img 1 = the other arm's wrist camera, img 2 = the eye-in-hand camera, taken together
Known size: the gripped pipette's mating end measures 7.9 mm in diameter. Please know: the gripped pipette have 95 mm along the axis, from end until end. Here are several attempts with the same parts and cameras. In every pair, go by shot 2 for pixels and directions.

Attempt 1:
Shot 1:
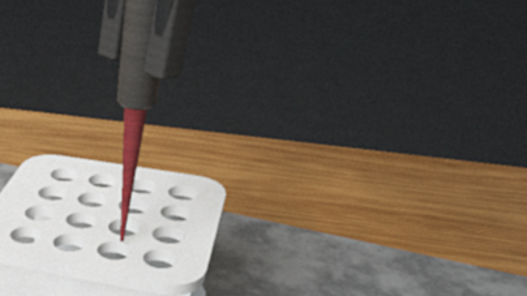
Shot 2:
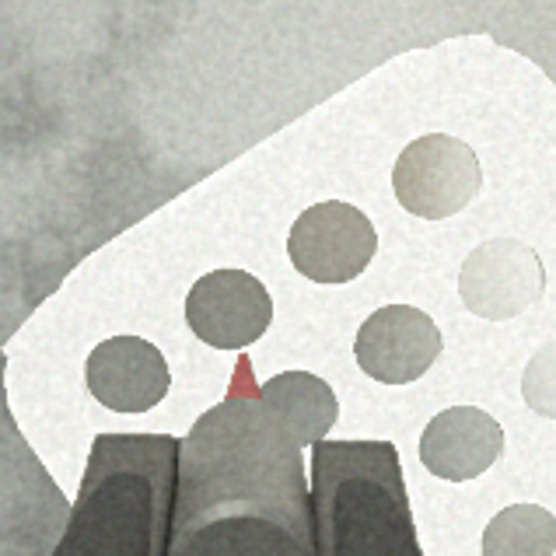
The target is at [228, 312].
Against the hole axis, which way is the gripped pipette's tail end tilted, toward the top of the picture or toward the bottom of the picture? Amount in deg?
down, 1.0°
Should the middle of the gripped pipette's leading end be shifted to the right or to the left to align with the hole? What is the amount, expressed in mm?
left, 2.2 mm

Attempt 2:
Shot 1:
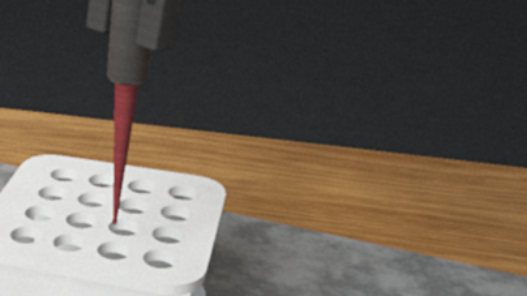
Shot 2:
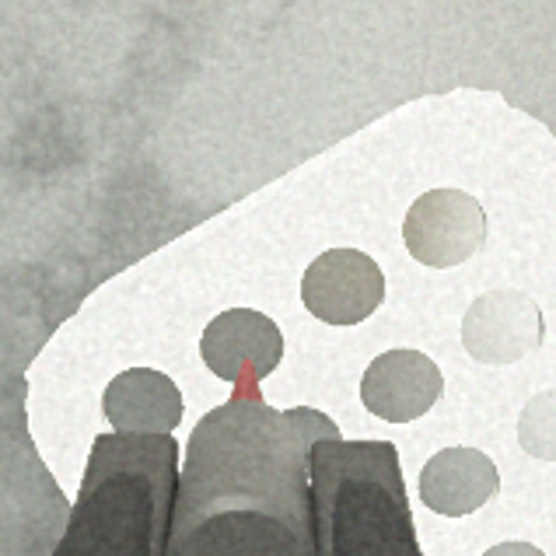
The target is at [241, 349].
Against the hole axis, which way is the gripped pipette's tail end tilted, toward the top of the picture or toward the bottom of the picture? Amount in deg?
0.0°
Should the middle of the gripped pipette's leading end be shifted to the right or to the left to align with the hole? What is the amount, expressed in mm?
left, 0.9 mm
